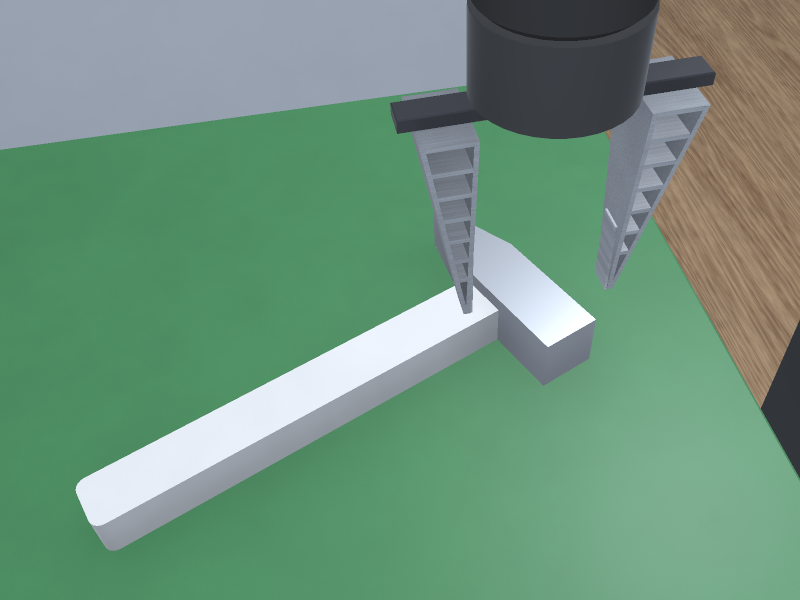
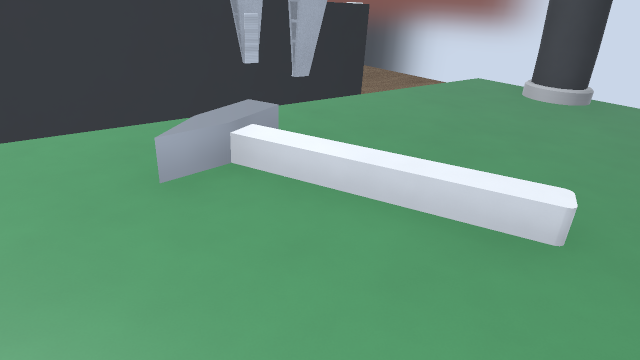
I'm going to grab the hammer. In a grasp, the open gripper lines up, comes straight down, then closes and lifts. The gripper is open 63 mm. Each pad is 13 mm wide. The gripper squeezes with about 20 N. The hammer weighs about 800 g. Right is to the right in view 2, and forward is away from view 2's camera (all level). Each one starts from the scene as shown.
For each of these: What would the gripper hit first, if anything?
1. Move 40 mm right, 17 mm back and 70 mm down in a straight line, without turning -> The hammer
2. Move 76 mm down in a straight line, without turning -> The hammer
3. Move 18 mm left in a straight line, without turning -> Nothing
